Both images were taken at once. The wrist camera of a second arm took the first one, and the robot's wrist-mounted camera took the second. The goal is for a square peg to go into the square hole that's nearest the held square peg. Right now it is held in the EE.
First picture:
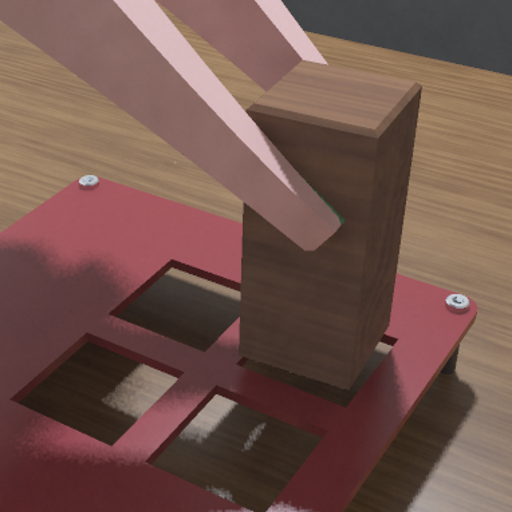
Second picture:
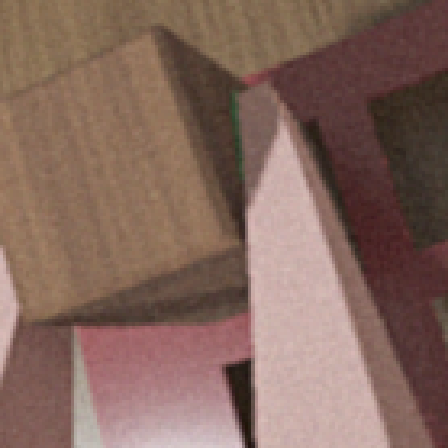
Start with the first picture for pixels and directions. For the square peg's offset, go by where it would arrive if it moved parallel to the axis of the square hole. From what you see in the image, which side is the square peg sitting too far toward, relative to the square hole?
The left
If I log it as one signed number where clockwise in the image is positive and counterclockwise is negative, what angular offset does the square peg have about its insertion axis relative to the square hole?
-5°
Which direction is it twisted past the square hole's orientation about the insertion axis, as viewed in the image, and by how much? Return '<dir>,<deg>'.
counterclockwise,5
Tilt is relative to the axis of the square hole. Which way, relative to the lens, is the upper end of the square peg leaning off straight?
Away from the lens
